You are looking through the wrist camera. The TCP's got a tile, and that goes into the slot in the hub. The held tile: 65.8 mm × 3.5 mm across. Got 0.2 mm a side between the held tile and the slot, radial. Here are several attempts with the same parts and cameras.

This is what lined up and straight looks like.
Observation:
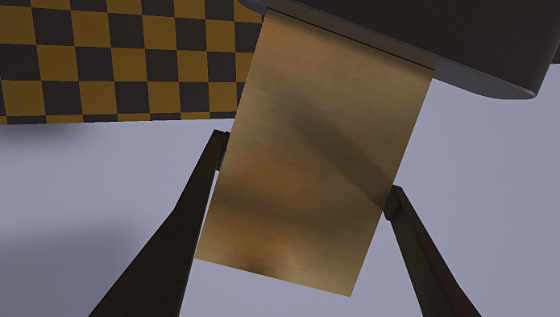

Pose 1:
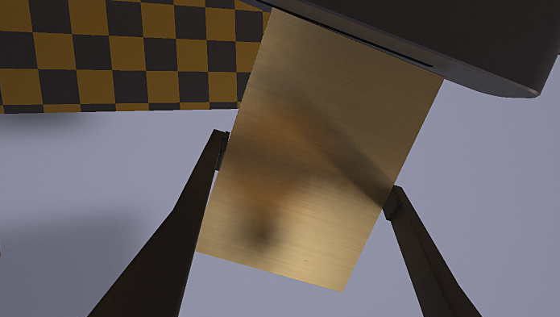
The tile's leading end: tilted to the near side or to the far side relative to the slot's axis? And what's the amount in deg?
6.0° to the near side

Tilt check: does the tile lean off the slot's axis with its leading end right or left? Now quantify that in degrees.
2.7° right

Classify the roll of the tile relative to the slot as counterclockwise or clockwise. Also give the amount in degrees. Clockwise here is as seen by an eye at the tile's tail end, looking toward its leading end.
0.0°

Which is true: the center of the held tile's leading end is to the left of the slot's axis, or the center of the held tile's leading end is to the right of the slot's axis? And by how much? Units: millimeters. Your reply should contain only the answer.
5.4 mm right

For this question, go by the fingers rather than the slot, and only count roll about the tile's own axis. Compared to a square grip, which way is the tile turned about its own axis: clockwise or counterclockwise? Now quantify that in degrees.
0.1° counterclockwise

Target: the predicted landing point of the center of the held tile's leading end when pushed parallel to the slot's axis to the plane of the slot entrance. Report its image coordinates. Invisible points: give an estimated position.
[362, 40]

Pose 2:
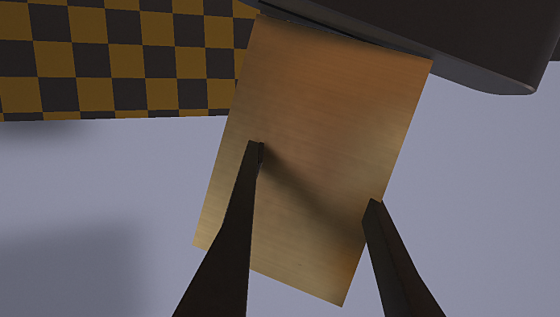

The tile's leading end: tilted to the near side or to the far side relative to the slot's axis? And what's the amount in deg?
1.0° to the near side

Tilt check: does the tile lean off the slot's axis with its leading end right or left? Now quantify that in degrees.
0.4° left

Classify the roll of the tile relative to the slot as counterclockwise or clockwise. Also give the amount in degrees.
23.4° counterclockwise

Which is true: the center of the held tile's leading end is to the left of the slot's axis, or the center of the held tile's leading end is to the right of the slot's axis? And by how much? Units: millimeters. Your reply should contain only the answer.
1.9 mm left

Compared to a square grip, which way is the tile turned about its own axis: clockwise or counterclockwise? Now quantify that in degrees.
23.4° counterclockwise

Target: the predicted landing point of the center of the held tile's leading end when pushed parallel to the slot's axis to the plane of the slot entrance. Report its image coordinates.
[342, 34]

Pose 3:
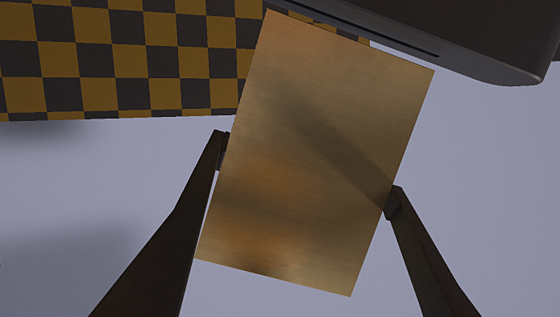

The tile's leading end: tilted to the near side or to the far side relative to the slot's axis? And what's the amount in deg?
0.1° to the far side

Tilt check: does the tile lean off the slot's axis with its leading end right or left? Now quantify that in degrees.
0.2° right

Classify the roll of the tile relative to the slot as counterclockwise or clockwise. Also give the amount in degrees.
0.0°

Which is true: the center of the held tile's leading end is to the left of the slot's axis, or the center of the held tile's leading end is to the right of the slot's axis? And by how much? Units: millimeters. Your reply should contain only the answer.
0.0 mm

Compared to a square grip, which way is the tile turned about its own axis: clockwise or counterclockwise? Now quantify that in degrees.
0.0°

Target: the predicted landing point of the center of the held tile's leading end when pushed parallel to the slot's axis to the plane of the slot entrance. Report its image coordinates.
[358, 26]

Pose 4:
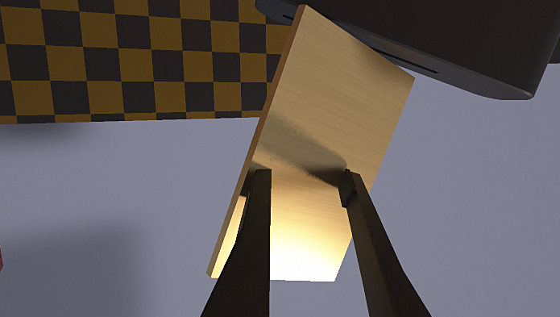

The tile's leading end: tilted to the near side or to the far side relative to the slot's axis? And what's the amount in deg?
1.6° to the far side

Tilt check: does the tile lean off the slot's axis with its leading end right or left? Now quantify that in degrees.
1.9° right

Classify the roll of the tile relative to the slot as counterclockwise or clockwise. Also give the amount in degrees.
30.8° clockwise

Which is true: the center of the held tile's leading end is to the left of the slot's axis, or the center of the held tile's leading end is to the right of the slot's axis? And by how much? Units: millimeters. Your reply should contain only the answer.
0.8 mm right

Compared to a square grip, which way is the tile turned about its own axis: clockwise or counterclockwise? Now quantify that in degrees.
30.8° clockwise

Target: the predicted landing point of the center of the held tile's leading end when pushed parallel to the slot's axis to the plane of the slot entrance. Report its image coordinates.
[367, 40]

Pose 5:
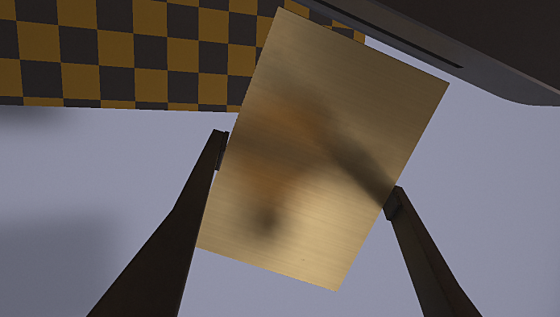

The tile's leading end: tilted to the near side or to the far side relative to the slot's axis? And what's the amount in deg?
10.0° to the near side

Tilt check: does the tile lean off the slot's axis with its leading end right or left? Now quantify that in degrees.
2.8° right

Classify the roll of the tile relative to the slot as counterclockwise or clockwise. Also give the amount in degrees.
1.9° counterclockwise

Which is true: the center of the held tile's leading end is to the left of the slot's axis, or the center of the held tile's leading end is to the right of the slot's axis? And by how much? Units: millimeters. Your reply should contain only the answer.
0.4 mm left

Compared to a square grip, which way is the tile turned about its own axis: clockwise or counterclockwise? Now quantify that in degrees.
0.6° counterclockwise

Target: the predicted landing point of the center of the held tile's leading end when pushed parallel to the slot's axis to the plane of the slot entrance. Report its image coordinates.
[371, 34]
